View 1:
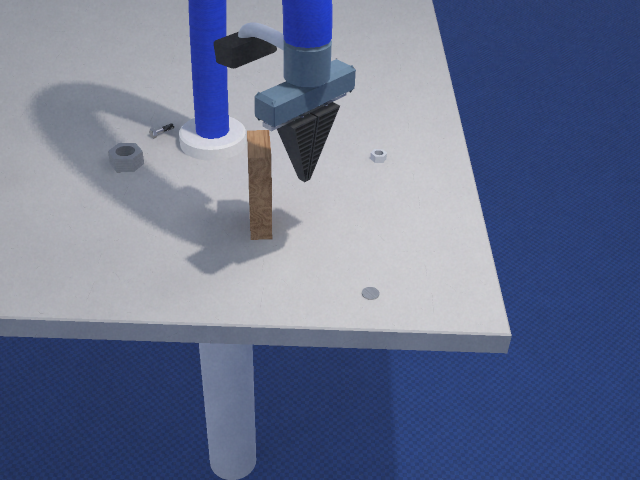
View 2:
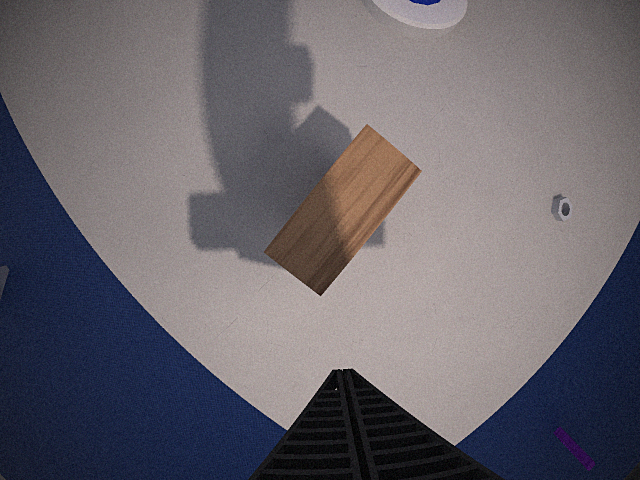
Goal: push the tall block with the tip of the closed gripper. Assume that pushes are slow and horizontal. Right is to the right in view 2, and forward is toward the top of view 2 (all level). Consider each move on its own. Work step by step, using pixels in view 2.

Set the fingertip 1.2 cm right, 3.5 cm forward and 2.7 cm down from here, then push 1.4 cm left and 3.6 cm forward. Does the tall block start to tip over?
Center of mass: [333, 206]
Path: [363, 284] to [335, 210]
The push is 7.5 cm up, and the edge of the base is 1.5 cm past the center of mass.
Tipping takes table friction over about 0.2, and most tables have more.
Answer: Yes

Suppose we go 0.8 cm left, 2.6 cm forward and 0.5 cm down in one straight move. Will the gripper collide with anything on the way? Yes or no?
Path of the gripper's tip: [342, 377] to [323, 320]
Height above the table: 10.3 cm to 9.7 cm
Nothing is in the way.
Answer: No
